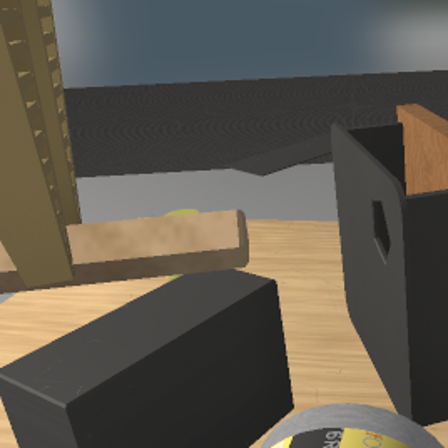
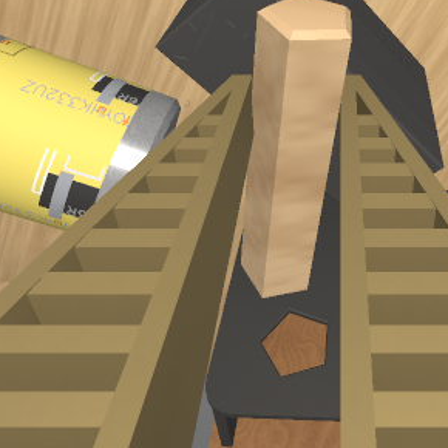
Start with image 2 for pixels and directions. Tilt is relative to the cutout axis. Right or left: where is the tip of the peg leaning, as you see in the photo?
left
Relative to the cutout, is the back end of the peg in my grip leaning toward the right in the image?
Yes
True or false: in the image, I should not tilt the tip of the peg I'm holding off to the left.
True
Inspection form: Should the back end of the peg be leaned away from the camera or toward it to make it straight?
The back end should be leaned 1.7° away from the camera.
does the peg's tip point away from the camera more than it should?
yes
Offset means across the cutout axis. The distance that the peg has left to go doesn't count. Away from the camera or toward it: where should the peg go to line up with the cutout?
Away from it
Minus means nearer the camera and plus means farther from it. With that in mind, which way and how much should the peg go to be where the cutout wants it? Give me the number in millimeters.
+5.0 mm
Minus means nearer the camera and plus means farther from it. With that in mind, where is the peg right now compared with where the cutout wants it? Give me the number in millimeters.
-5.0 mm
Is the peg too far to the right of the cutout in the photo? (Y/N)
N
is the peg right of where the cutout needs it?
no
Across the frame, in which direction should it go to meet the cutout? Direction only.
right
